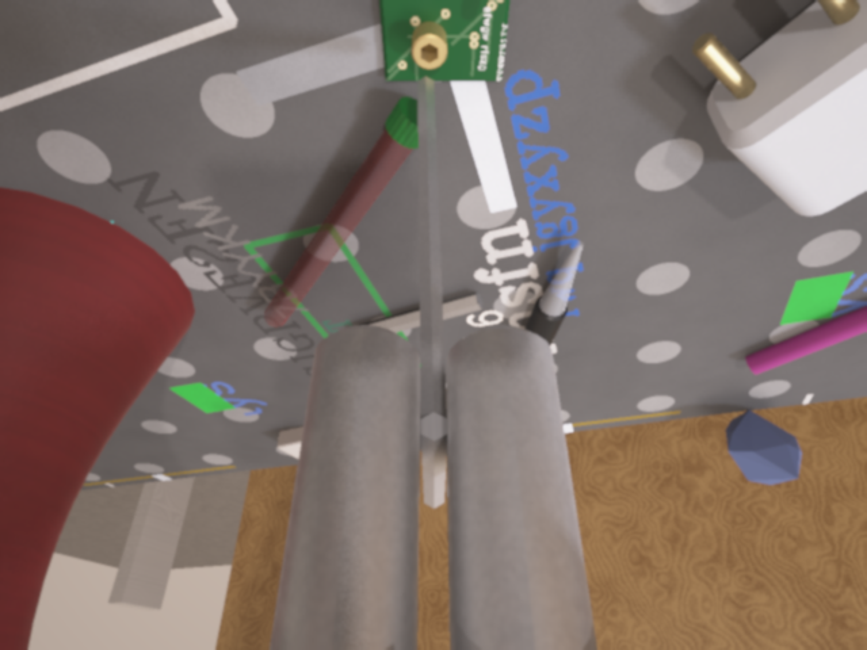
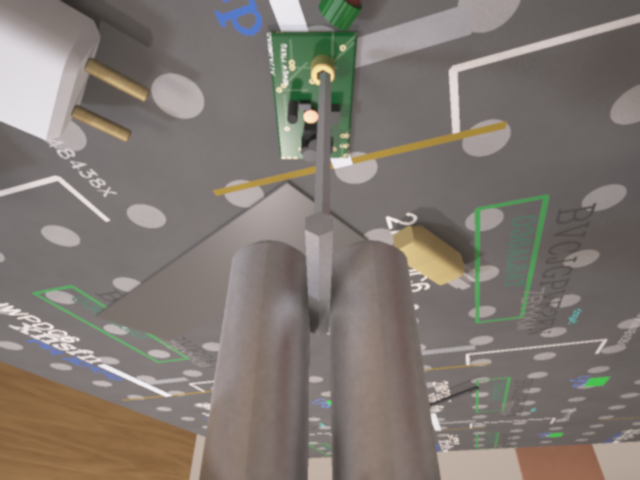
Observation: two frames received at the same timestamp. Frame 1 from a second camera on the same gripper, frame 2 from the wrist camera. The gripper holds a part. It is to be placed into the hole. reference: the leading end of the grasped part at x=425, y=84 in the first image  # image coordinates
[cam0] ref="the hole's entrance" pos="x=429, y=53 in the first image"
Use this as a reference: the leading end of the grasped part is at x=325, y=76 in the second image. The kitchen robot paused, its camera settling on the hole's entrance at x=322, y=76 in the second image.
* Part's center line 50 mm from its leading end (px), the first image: x=430, y=274
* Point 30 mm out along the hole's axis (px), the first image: x=428, y=146
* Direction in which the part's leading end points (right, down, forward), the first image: [-0.02, -0.82, 0.57]
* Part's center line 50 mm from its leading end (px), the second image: x=322, y=209
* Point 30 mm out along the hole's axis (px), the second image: x=323, y=141
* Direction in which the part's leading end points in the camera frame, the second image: [0.02, -0.80, 0.60]
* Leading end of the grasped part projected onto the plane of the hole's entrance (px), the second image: x=325, y=65
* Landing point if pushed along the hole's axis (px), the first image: x=426, y=68
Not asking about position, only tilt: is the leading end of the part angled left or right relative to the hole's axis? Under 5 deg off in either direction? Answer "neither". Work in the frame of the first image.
neither
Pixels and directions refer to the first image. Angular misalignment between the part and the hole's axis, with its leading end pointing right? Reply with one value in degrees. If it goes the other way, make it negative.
-1
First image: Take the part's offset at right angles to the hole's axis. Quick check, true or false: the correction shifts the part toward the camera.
True
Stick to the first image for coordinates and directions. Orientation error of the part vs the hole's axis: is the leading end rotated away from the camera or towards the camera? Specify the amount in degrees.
0 deg
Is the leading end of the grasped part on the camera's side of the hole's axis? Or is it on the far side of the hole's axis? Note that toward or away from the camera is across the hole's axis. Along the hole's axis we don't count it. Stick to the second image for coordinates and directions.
Camera's side
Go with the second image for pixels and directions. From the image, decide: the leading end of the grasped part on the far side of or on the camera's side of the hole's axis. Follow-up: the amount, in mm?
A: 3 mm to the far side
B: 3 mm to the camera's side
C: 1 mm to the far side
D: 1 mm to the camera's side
B
